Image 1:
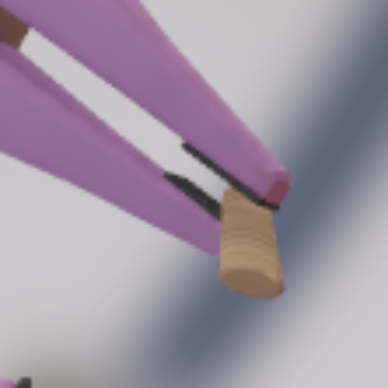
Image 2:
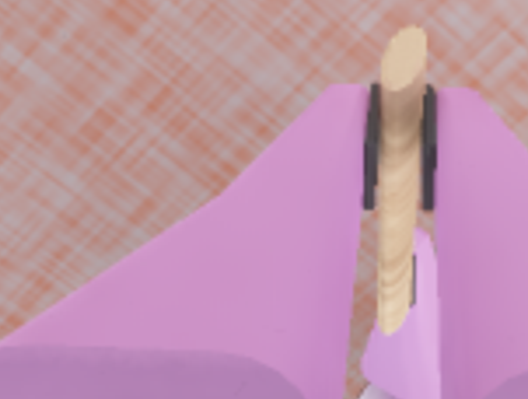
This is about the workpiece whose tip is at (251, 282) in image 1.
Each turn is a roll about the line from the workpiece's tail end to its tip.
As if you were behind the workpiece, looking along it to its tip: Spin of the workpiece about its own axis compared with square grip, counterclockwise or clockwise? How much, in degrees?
16° clockwise

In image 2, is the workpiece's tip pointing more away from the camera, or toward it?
away

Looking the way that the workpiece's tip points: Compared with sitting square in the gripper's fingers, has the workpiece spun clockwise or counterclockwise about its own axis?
clockwise
